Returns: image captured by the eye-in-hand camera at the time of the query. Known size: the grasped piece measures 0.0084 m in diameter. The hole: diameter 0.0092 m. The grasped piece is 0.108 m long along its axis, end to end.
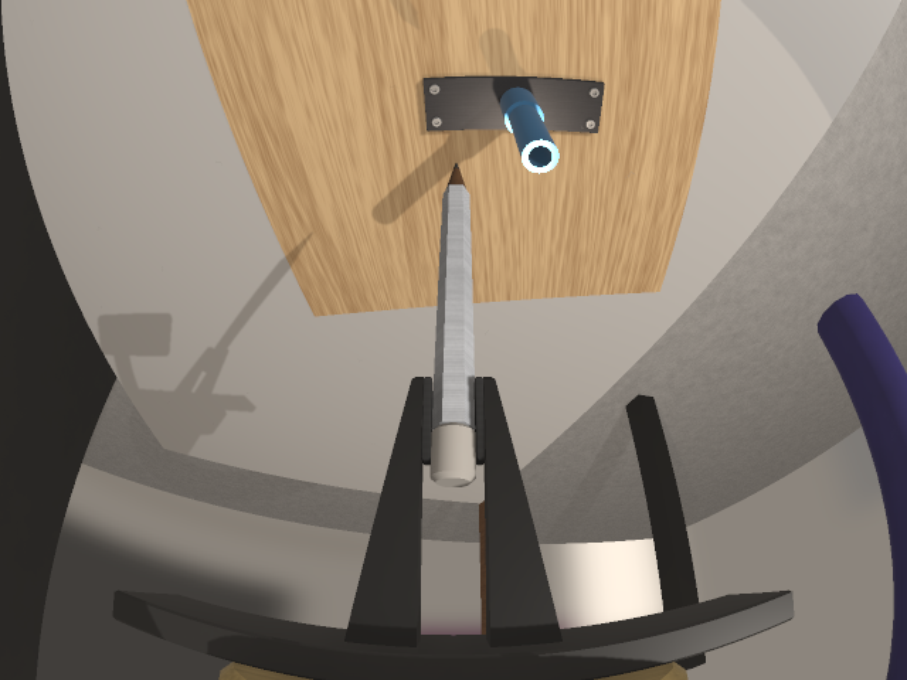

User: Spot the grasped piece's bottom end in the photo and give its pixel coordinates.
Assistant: (456, 163)

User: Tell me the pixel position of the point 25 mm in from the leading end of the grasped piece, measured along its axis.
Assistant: (456, 204)

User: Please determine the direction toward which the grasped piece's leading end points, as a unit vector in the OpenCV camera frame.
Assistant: [0.01, -0.81, 0.59]

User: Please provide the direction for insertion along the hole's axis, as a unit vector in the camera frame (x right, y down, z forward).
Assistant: [0.00, -0.77, 0.64]

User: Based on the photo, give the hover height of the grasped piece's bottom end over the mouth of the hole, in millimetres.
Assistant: 11.4

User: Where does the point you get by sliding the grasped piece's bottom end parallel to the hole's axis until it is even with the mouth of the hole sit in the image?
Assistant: (456, 150)

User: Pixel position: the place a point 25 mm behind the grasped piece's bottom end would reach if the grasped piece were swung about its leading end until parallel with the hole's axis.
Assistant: (456, 199)

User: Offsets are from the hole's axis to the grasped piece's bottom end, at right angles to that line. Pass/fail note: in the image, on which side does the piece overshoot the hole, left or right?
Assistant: Left

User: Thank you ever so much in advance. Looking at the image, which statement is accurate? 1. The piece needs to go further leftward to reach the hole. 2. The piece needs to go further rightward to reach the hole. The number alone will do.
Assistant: 2

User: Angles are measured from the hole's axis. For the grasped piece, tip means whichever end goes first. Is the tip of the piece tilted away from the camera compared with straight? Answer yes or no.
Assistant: no

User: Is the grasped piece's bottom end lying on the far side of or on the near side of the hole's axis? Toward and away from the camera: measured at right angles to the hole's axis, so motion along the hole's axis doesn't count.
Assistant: near side

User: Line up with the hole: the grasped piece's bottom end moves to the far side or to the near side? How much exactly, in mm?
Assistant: 9.3 mm to the far side

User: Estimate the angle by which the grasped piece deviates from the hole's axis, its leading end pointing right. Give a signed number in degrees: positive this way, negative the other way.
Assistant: 1

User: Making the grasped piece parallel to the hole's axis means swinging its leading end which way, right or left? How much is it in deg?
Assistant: 1° left
